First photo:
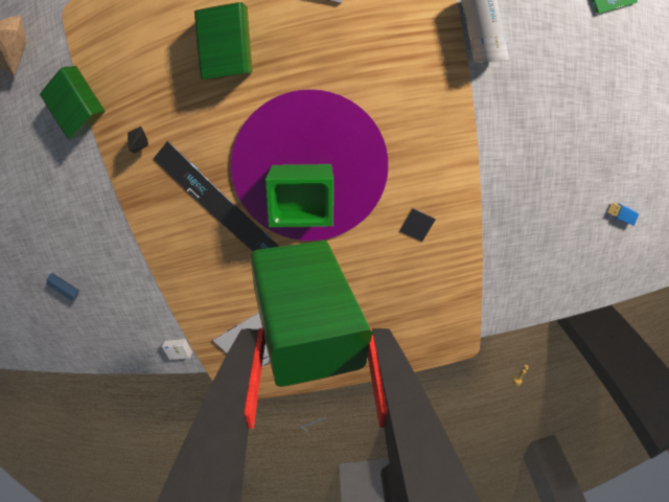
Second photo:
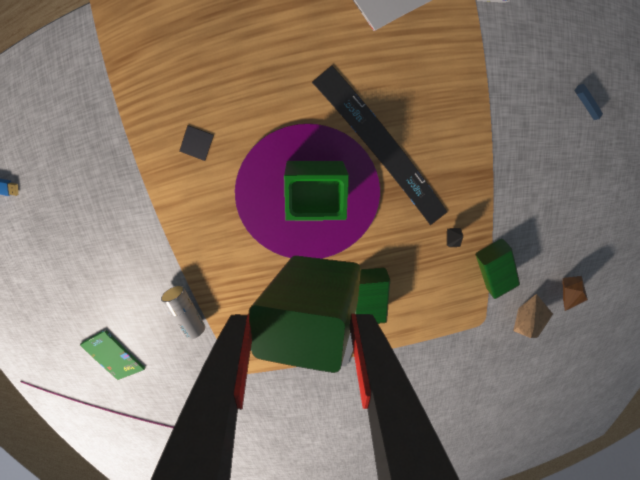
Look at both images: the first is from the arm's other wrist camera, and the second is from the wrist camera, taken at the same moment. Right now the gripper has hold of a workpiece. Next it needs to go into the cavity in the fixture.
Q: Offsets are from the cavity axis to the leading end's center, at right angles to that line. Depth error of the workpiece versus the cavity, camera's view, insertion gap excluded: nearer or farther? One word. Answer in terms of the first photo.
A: nearer
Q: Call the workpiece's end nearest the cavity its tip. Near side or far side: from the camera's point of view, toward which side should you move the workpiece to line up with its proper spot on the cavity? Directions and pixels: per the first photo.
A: Far side
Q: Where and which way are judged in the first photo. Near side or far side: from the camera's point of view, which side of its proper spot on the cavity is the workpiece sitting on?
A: Near side
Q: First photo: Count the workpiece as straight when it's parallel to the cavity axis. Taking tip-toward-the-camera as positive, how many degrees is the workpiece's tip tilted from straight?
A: 7.9 degrees
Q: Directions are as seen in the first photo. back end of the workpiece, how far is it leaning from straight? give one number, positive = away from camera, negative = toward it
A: +7.9°
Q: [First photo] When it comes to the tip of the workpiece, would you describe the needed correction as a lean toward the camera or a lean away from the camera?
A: Away
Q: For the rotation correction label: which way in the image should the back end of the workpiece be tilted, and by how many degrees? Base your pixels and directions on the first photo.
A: Left, 16.2°
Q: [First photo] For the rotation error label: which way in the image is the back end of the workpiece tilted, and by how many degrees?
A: Right, 16.2°
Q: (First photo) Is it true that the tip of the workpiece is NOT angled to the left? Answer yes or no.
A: no
